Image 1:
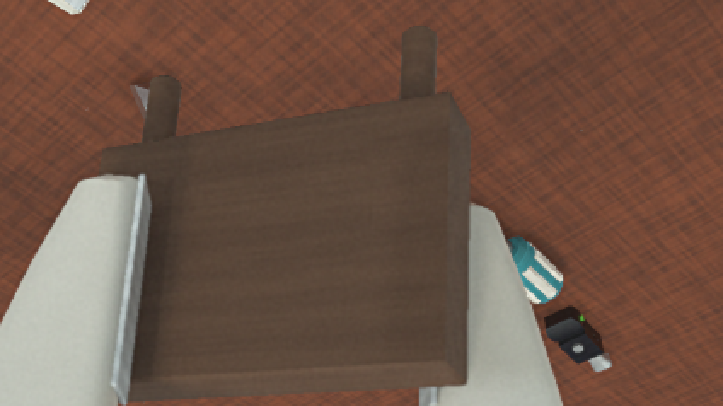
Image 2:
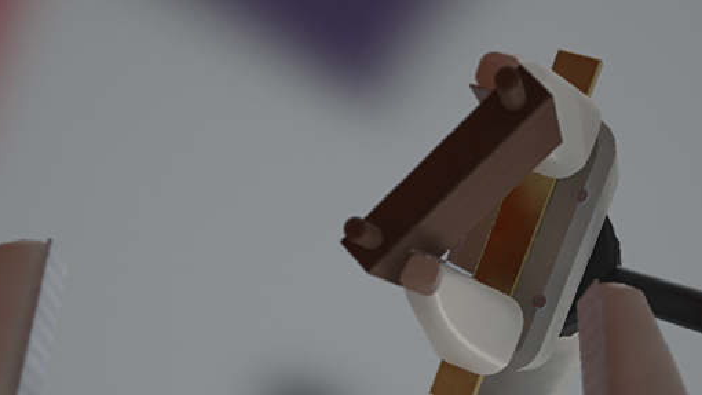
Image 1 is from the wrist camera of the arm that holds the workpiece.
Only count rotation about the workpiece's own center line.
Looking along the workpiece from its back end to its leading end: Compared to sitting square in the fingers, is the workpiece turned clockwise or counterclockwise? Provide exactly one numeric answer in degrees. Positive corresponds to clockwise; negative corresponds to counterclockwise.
-27
